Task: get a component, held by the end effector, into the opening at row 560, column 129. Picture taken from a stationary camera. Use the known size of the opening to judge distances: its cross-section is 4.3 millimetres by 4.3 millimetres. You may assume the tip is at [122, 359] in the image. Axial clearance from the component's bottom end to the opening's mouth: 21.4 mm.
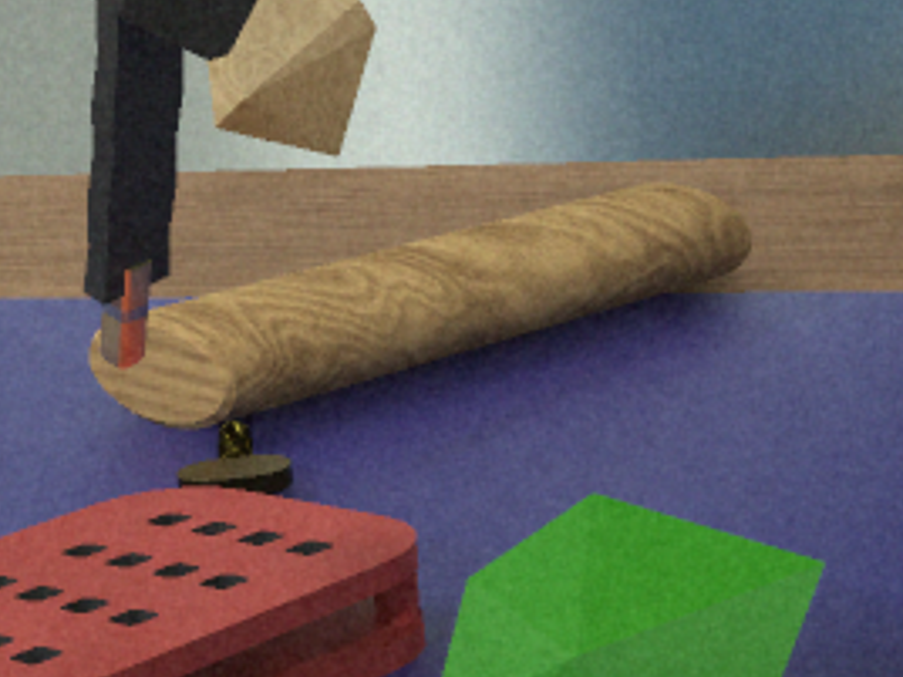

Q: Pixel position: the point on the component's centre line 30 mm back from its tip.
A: [137, 96]

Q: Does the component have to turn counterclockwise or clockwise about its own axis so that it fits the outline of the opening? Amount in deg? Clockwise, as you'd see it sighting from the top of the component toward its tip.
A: Hard to tell from this view: somewhere between 17 deg clockwise and 27 deg counterclockwise. A closer look or another angle would help.

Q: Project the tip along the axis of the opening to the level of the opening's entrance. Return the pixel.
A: [149, 552]

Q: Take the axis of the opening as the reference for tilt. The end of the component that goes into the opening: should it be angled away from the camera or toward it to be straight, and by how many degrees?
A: Toward the camera, 23°

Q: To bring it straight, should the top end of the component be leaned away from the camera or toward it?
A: Lean it 23 degrees away from the camera.

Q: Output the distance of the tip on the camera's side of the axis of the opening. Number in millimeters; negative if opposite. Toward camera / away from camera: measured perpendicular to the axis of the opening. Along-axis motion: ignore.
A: -1.8

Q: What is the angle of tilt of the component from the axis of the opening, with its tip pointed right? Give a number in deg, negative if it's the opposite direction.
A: -10

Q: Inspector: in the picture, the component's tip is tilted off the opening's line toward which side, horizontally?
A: Left

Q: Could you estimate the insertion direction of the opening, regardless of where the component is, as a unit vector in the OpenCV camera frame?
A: [0.10, 0.89, 0.44]

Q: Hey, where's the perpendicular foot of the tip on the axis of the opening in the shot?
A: [100, 365]
